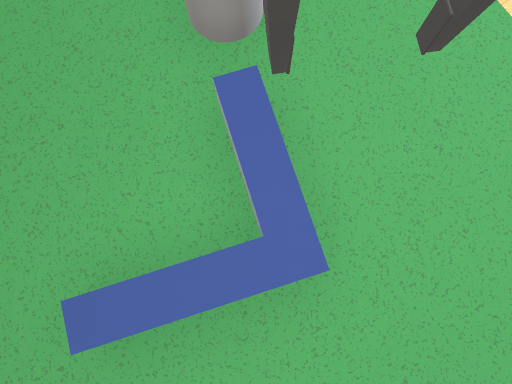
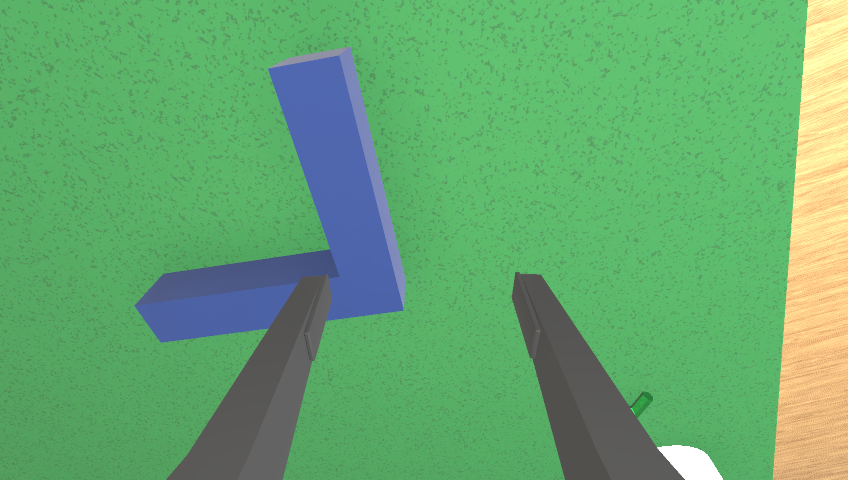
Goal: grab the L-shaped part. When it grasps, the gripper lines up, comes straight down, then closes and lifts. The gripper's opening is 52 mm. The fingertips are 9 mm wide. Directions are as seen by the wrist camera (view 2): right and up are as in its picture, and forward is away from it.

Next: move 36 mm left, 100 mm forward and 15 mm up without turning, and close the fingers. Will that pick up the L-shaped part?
Yes.

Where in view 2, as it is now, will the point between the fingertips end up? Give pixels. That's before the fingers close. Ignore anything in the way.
[355, 235]
